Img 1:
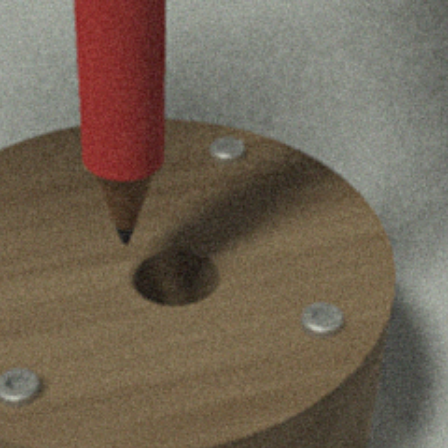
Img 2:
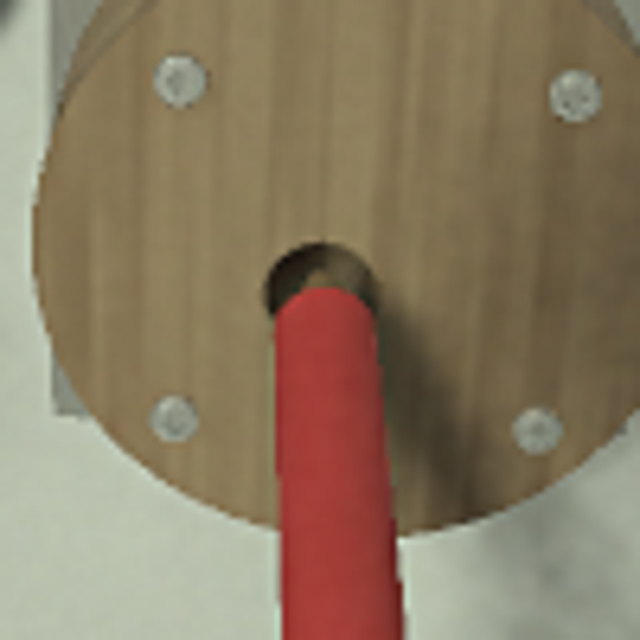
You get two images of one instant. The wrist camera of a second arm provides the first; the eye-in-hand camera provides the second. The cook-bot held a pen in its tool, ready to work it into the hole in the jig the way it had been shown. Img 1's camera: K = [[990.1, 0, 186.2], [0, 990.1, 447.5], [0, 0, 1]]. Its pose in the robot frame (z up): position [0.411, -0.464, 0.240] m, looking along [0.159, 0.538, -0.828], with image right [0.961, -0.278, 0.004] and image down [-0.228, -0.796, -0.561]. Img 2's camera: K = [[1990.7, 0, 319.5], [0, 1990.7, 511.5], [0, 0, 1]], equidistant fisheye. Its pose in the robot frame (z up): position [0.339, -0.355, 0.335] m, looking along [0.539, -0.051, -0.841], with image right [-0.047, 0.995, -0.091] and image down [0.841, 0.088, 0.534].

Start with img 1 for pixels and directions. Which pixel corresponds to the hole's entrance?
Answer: (176, 274)

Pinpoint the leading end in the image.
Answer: (125, 242)

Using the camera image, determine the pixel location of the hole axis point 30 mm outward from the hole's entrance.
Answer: (167, 77)

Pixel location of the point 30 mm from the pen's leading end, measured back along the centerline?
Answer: (120, 22)

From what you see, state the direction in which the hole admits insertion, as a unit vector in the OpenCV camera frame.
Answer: [0.03, 0.65, 0.76]

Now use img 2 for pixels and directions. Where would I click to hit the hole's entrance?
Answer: (320, 296)

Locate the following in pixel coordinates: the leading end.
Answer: (320, 269)

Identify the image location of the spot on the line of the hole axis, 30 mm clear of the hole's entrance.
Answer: (326, 432)

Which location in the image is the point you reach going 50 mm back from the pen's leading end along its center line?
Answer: (338, 556)

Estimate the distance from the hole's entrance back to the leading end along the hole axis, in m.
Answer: 0.0077 m

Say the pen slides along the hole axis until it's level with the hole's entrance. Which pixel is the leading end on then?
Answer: (318, 239)

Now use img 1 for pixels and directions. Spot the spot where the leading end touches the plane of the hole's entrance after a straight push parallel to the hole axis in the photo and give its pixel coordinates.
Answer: (129, 286)

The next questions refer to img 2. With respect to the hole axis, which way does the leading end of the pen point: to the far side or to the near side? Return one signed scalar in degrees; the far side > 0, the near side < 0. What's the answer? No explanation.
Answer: -4

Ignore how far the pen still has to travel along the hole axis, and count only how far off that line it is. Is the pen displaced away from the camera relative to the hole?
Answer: No

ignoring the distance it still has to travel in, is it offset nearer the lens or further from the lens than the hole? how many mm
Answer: nearer the lens, 7.0 mm

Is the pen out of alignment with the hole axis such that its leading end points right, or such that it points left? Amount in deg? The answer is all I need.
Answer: Left, 1°

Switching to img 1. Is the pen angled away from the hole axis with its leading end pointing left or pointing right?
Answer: Left

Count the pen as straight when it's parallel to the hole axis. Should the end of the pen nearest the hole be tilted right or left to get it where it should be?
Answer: right

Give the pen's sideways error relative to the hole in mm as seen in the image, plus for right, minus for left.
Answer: -6.7 mm

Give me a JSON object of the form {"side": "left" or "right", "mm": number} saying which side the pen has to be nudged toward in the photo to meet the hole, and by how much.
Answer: {"side": "right", "mm": 6.7}
